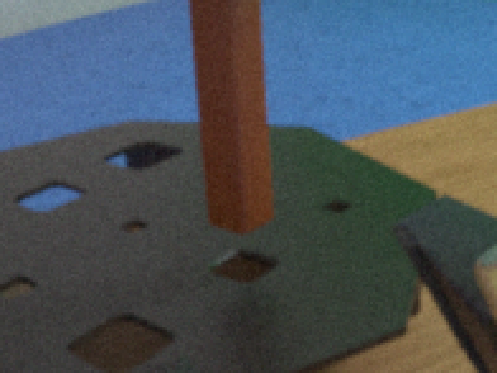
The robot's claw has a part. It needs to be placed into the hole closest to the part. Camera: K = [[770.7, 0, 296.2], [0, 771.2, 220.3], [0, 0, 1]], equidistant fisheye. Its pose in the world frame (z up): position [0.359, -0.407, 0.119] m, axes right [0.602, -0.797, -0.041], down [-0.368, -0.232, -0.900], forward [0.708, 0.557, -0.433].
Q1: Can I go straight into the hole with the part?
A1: Yes. It's lined up and straight, so slide it straight in.
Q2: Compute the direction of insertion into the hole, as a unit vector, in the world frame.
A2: [0.00, 0.00, -1.00]
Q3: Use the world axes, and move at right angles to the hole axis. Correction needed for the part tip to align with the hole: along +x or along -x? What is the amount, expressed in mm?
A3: -x, 0.3 mm
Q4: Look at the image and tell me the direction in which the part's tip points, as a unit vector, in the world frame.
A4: [0.00, 0.00, -1.00]
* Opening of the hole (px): [244, 265]
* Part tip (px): [241, 220]
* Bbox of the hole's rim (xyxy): [205, 247, 282, 284]
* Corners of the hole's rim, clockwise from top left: [205, 269], [241, 247], [282, 261], [247, 284]
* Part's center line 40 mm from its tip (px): [227, 36]
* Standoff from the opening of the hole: 11.0 mm
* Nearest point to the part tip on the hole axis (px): [240, 220]
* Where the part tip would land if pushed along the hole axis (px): [244, 264]
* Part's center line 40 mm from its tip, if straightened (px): [227, 36]
